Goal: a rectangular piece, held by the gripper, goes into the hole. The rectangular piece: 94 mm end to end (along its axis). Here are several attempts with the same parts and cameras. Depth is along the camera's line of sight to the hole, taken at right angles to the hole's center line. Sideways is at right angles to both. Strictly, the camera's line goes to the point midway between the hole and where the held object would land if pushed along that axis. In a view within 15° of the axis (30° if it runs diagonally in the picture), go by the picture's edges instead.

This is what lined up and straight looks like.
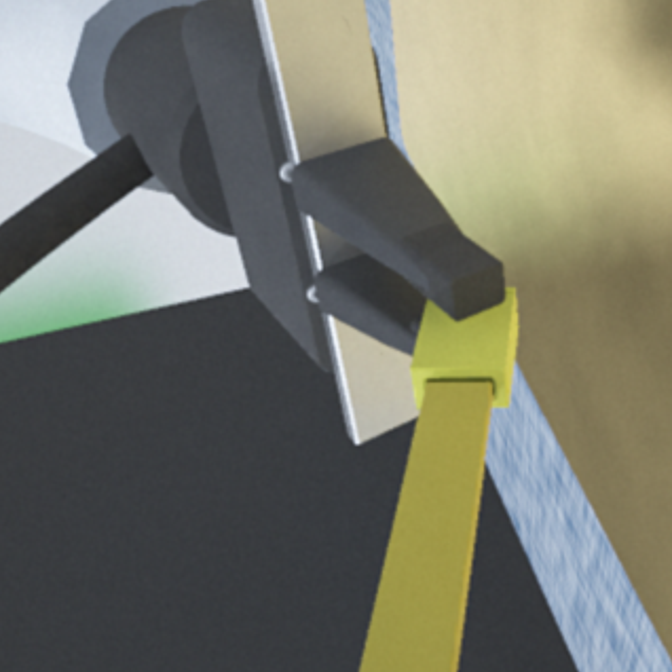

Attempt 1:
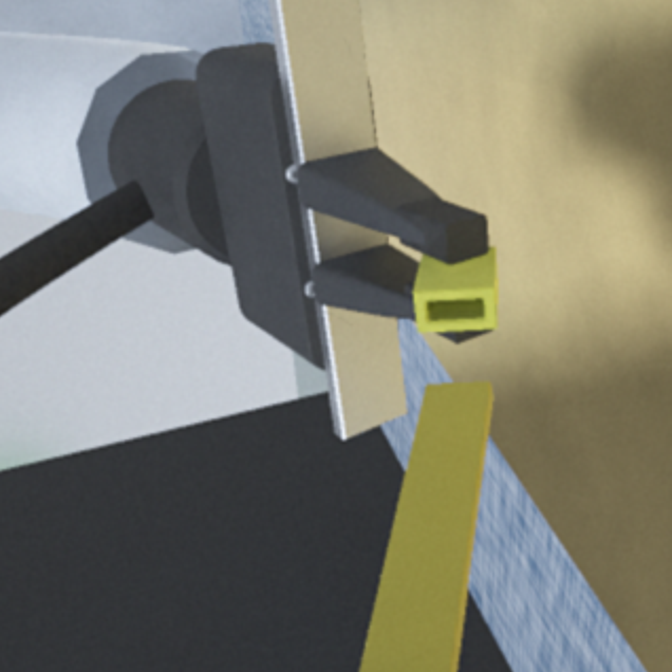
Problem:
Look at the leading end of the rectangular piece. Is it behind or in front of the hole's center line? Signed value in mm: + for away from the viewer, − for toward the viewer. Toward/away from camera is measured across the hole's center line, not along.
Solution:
+1
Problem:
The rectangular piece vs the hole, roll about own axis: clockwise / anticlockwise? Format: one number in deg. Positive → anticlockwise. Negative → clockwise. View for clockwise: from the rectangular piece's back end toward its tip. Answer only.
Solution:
+1.5
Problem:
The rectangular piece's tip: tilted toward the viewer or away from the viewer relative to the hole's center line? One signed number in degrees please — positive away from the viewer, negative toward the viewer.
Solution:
-11.2
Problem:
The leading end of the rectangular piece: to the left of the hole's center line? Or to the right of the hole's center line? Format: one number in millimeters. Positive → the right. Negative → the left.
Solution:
+3
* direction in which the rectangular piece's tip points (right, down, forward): [0.01, -0.56, 0.83]

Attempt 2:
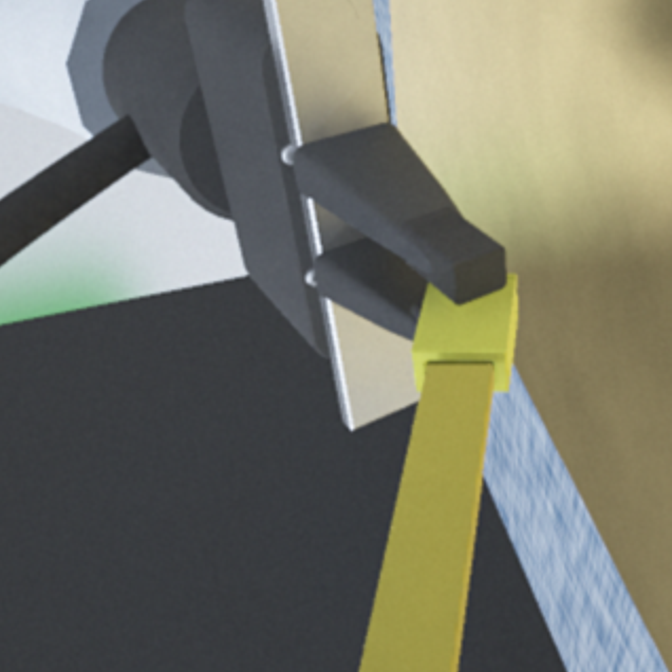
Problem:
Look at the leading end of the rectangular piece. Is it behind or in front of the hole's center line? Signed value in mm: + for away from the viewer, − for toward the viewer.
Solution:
-2
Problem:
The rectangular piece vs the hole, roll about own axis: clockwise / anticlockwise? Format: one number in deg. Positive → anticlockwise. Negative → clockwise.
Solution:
+1.4
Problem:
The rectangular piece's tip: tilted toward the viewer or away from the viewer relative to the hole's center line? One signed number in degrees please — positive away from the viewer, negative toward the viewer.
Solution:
-3.5
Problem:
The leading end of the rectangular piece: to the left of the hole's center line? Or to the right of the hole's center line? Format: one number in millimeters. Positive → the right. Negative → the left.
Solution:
0
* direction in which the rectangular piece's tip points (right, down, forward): [0.02, -0.61, 0.79]

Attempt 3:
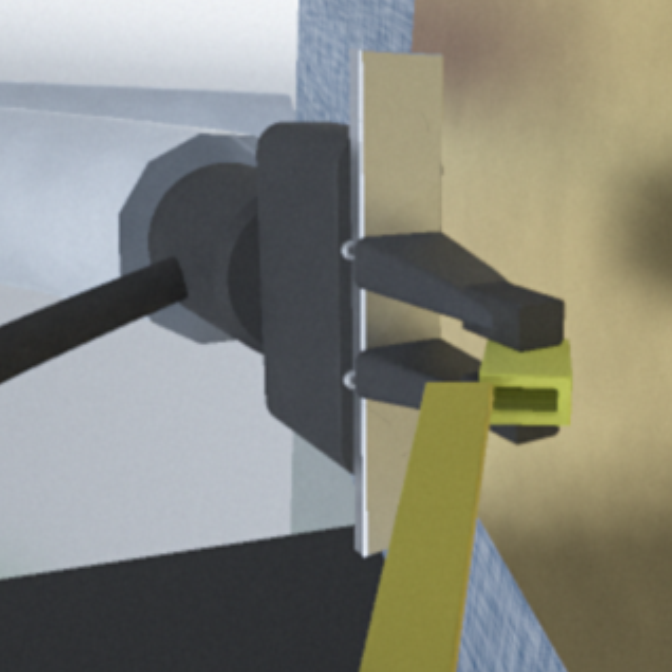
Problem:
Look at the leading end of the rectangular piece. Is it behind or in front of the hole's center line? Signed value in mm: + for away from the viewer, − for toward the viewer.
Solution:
0
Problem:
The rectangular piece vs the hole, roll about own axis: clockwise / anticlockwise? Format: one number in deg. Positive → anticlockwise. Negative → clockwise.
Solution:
+3.7
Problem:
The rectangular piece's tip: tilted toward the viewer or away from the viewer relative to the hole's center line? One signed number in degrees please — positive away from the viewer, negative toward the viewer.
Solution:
-20.5
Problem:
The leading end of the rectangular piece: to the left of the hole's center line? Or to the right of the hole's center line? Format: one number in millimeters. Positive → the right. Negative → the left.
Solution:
-13
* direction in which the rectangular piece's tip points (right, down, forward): [0.01, -0.56, 0.83]

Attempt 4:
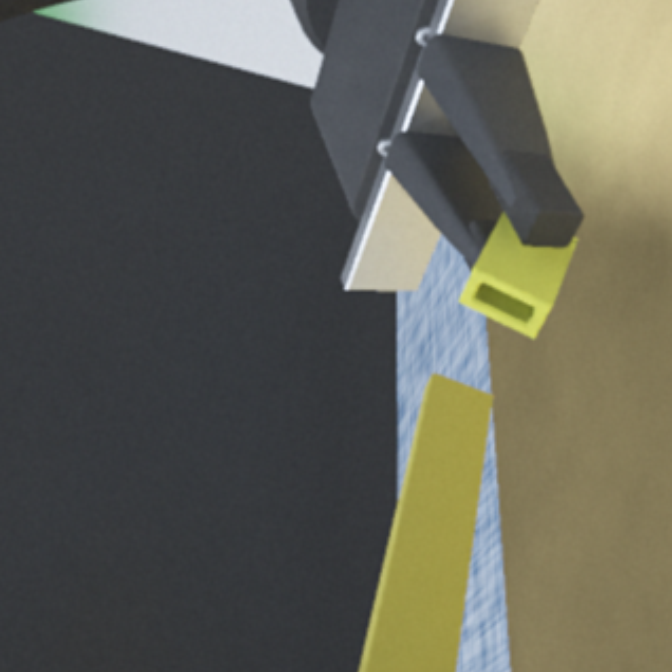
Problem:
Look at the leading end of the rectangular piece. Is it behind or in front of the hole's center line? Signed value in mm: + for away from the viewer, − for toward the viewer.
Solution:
+4
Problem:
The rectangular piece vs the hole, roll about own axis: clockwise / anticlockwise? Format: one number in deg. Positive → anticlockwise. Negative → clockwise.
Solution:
-2.1
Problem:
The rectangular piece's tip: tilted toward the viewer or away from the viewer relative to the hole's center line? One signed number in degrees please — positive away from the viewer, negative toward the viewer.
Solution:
+4.8
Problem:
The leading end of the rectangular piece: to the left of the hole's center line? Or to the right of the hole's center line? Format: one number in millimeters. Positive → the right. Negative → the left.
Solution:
-1
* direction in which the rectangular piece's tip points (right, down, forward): [0.01, -0.56, 0.83]

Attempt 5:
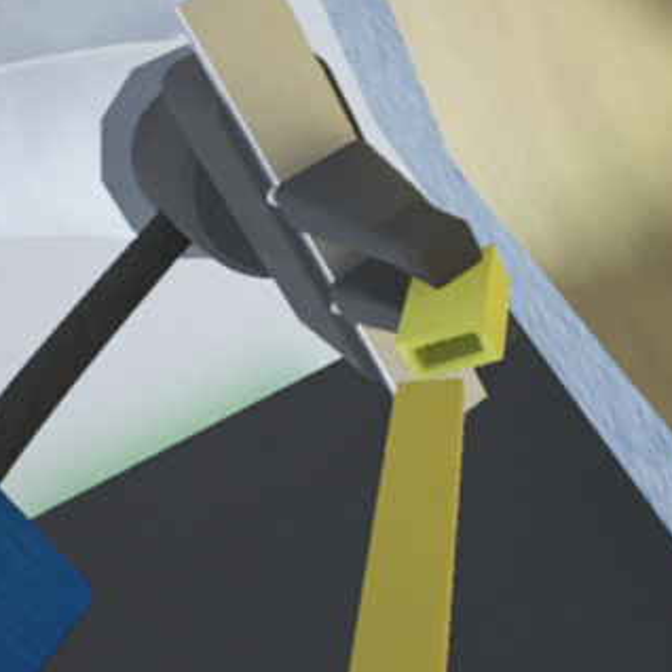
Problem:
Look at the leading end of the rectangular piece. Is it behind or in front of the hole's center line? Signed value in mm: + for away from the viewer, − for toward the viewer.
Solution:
+5
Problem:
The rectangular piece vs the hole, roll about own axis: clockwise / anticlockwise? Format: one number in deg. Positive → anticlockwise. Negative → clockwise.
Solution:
-16.9
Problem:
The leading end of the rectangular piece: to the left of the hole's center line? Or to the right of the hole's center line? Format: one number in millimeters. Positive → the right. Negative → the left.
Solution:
-2
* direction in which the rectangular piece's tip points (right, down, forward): [-0.06, -0.57, 0.82]
